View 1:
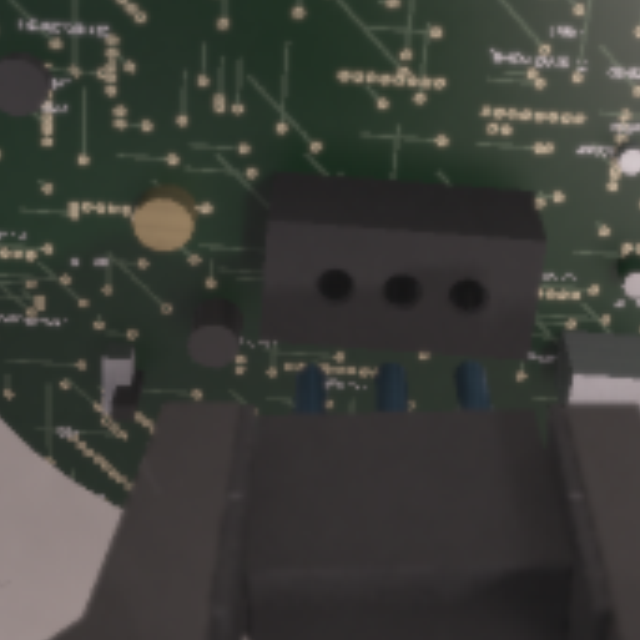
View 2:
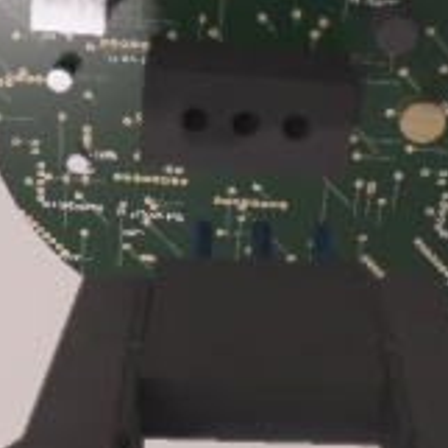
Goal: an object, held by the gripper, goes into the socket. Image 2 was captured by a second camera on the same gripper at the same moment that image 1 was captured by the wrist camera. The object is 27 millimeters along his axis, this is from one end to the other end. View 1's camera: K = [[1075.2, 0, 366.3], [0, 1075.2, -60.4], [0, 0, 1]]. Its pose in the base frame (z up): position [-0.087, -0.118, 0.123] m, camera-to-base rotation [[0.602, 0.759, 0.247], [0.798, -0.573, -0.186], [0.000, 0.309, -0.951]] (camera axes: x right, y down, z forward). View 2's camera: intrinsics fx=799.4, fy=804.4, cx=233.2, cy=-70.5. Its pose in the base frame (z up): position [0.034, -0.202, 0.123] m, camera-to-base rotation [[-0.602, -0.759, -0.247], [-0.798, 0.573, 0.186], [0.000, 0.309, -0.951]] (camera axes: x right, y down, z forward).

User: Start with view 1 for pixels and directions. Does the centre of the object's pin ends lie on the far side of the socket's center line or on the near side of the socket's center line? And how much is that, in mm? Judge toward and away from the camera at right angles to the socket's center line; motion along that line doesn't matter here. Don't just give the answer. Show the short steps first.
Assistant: View 1: leading end at (390, 375), socket at (401, 292)
View 2: leading end at (261, 230), socket at (246, 125)
Let g be the gap along the axis, d the offset away from view 1's camera, and s the offset to the right in view 1
s ≈ -1.5 mm
In view 1 it looks 8.0 mm out along the axis: 0.59 g + 0.81 d + 0.01 s = 8.0
In view 2 it looks 13.7 mm out along the axis: 0.53 g - 0.85 d + 0.01 s = 13.7
Solving: g = 19.3 mm, d = -4.1 mm
Final answer: 4.1 mm to the near side
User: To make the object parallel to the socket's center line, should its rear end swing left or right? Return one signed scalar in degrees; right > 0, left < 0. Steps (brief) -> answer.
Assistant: Leading end at (390, 375)
20 mm back along its center line: (403, 537)
If it were straight, that would be at (395, 541)
The difference has a component of 7.8 px right
At about 11.97 px/mm, that's 7.8 / 11.97 = 0.7 mm
Its rear end leans asin(0.7 / 20) = 2° that way, so its leading end points left
Final answer: -2
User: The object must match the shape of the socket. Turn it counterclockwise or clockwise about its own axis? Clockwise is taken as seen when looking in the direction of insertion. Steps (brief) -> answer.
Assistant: Across its leading end, its midline runs from (297, 377) to (483, 373)
Matched to the socket, that would run from (297, 370) to (482, 380)
So it's rolled about 5° counterclockwise
Final answer: clockwise
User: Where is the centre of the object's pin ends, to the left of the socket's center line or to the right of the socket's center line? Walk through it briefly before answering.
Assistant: Leading end at (390, 375), socket at (401, 292)
Gap along the axis ≈ 19.3 mm
Pushed straight in, it lands at (387, 262)
Its miss has a component of 12.8 px left
Scale that way ≈ 8.41 px/mm
Offset = 12.8 / 8.41 = 1.5 mm
Final answer: left
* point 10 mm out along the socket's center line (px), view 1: (403, 348)
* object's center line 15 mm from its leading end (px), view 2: (261, 318)
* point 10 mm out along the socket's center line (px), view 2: (247, 163)
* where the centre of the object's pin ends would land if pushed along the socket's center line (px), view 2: (257, 148)
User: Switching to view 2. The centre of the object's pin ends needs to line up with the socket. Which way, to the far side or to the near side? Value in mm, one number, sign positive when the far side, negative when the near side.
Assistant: -4.2
